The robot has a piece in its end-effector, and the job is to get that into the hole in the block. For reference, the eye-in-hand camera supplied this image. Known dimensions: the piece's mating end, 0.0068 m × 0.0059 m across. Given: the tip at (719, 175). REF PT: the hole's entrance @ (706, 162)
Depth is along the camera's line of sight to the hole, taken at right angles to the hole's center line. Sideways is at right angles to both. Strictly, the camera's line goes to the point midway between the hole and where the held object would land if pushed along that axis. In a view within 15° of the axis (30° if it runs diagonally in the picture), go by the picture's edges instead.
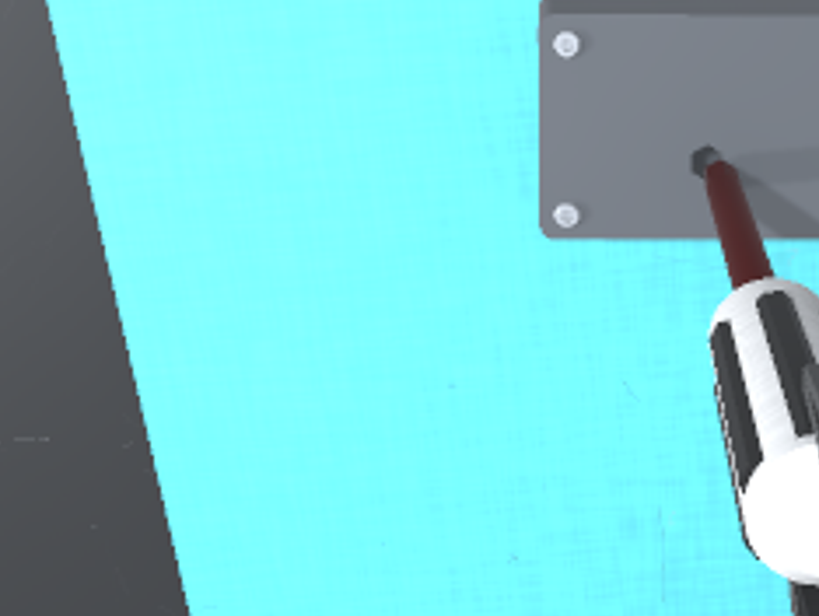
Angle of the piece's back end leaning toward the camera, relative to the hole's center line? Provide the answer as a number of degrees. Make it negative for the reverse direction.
2
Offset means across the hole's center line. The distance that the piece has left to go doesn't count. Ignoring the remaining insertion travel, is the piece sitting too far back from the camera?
Yes.
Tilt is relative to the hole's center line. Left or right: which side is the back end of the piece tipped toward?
Left
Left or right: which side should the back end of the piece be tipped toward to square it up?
Right
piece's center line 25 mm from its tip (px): (732, 214)
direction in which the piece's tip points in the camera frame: [0.00, -0.36, 0.93]
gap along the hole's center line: 0.17 cm
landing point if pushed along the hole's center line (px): (718, 172)
